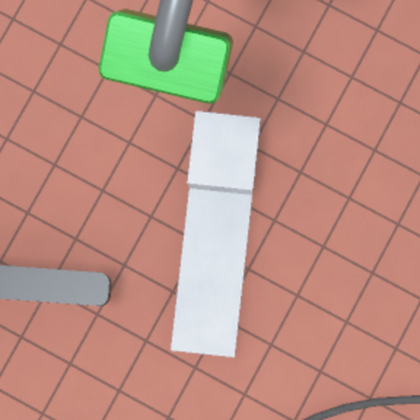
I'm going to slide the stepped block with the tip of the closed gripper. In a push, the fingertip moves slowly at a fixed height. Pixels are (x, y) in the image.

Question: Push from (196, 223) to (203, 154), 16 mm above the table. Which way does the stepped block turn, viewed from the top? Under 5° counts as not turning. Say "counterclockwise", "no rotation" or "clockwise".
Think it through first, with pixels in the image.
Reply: In the image, it goes mostly up.
The center of mass is at (219, 203).
The push's line passes left of the center of mass.
Pushing up, left of the center of mass, turns it clockwise.
Answer: clockwise
